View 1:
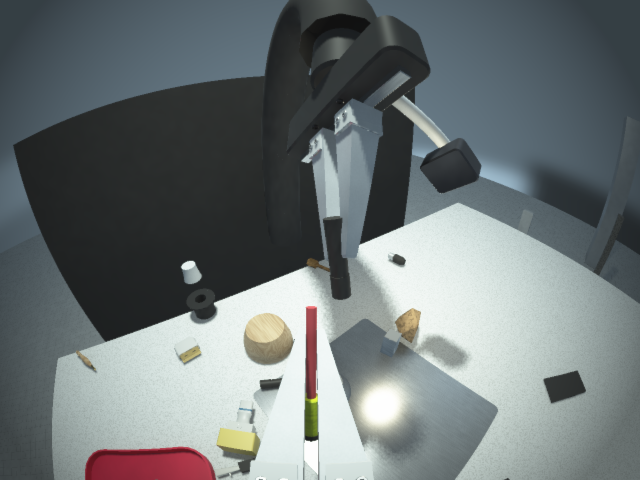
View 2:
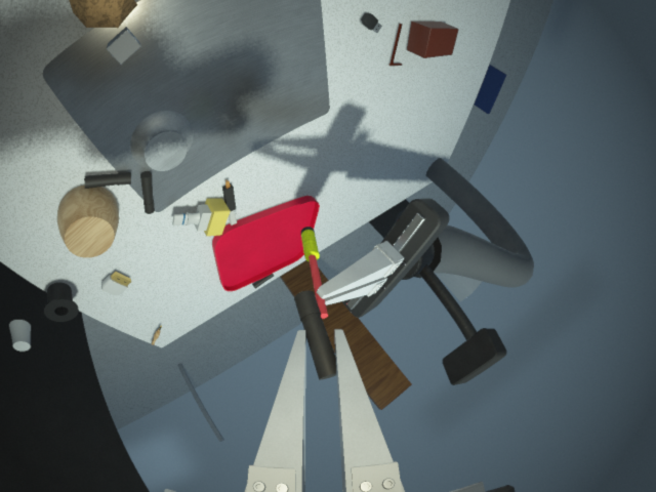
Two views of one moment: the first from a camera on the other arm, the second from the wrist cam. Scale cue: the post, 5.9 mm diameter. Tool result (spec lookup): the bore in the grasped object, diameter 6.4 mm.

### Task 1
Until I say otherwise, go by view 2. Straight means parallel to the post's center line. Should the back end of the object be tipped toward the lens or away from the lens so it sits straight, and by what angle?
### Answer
Toward the lens, 13°
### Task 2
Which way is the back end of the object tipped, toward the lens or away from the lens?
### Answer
Away from the lens
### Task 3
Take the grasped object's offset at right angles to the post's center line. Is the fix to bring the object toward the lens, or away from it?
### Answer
Away from the lens, 27.4 mm.
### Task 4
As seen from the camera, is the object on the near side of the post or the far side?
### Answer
near
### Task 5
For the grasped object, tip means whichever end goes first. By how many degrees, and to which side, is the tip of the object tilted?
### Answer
8° to the left
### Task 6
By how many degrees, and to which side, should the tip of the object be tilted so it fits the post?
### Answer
8° to the right
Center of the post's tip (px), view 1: (311, 307)
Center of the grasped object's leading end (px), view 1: (341, 295)
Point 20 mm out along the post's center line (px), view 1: (311, 270)
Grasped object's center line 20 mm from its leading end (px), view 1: (338, 265)
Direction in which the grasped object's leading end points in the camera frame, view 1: [0.13, 0.97, 0.23]
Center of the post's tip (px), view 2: (323, 315)
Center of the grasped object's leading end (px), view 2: (303, 295)
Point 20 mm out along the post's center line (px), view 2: (328, 342)
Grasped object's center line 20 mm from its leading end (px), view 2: (314, 327)
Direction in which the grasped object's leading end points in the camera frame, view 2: [-0.30, -0.78, 0.55]
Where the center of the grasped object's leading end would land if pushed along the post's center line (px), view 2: (303, 293)
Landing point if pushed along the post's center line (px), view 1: (341, 298)
